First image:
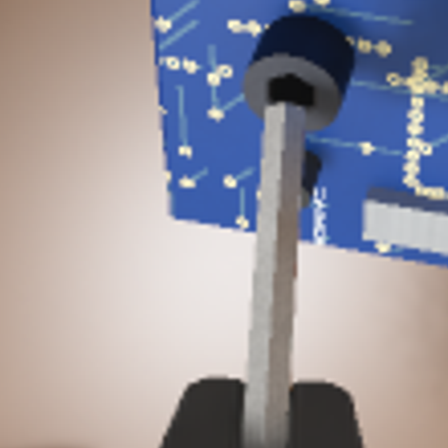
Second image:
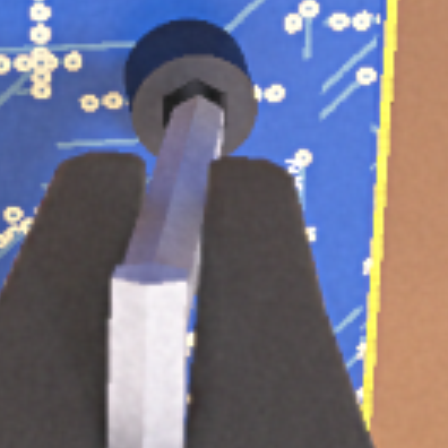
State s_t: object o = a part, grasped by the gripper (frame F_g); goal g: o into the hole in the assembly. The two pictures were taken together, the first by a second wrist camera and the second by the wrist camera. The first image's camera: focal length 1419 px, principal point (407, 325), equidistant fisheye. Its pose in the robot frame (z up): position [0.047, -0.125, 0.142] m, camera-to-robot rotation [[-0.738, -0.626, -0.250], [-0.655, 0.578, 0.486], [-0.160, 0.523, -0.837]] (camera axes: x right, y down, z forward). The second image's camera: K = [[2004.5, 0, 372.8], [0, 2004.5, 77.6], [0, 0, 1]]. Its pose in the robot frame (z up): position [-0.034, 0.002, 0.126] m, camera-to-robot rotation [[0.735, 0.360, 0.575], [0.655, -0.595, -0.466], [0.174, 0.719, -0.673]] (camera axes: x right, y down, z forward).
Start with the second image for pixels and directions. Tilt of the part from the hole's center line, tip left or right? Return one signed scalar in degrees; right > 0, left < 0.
6
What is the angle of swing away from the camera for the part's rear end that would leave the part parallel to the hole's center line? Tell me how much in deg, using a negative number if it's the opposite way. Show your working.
Tip at (198, 122)
30 mm back along its center line: (170, 234)
If it were straight, that would be at (267, 385)
The difference has a component of 150.9 px toward the camera
At about 15.16 px/mm, that's 150.9 / 15.16 = 10.0 mm
Its rear end leans asin(10.0 / 30) = 19° that way, so its tip points away from the camera
=> 19
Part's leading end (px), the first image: (286, 111)
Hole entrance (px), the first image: (291, 95)
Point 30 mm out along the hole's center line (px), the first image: (191, 368)
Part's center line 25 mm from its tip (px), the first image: (267, 392)
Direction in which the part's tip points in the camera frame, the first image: [0.02, -0.93, 0.36]
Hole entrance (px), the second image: (195, 111)
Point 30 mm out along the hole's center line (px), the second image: (261, 368)
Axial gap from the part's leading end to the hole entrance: 1.9 mm
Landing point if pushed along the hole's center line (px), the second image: (194, 108)
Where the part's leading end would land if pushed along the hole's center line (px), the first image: (291, 97)
